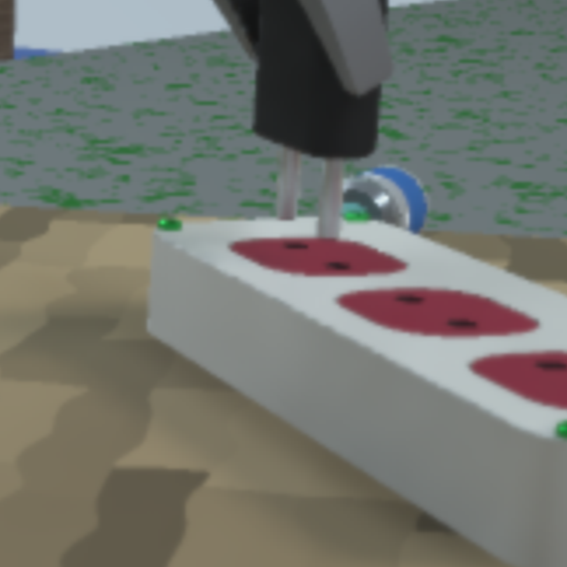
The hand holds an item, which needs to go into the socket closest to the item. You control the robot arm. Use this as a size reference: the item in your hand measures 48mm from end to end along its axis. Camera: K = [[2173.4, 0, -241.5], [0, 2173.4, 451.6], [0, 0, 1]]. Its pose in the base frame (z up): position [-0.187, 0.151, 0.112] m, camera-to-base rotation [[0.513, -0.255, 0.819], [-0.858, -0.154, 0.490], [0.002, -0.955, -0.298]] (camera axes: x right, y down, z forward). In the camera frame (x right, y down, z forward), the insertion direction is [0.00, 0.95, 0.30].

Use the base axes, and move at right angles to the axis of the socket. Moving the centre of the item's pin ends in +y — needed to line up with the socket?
no
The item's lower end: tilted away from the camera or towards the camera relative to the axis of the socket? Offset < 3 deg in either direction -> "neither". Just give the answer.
neither
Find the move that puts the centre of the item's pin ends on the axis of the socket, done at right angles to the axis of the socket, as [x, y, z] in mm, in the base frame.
[0.8, -2.2, 0.0]
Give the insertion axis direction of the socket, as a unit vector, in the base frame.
[0.00, 0.00, -1.00]
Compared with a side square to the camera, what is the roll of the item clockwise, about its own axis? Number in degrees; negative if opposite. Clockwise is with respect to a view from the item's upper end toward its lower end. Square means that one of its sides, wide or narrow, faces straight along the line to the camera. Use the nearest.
-26
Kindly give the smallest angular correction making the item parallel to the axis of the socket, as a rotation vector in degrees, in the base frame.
[0, 0, 0]
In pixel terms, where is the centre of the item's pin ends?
(306, 228)
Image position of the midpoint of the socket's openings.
(316, 255)
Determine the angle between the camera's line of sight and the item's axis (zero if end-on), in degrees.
79 deg
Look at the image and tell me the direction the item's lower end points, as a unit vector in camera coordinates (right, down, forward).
[0.00, 0.95, 0.30]
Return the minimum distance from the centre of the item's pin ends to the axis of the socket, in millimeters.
2 mm
